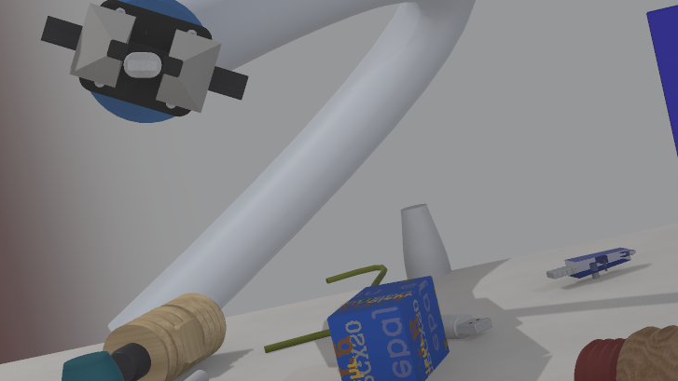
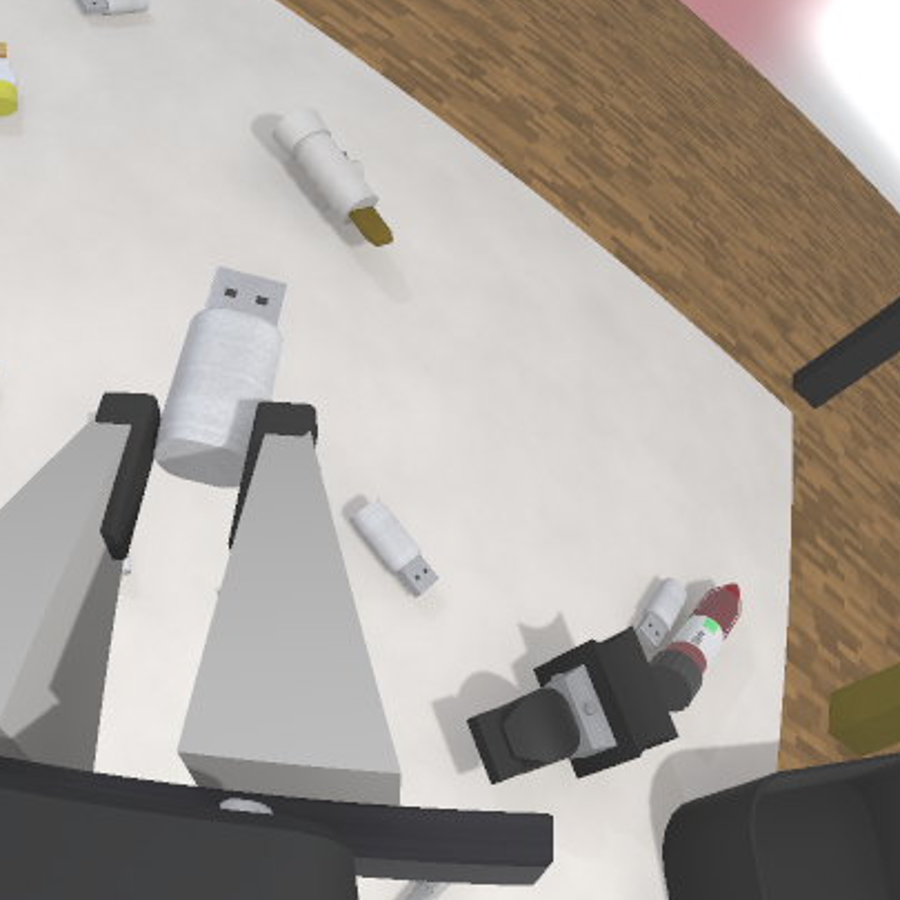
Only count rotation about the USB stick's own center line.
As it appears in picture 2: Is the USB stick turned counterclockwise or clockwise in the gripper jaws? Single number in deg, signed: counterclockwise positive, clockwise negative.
-16

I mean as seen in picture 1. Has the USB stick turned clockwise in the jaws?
no

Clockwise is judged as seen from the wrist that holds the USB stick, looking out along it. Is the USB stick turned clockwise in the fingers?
yes

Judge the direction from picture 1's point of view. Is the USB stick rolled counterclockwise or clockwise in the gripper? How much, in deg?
16 degrees counterclockwise

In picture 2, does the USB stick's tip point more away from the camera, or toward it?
away
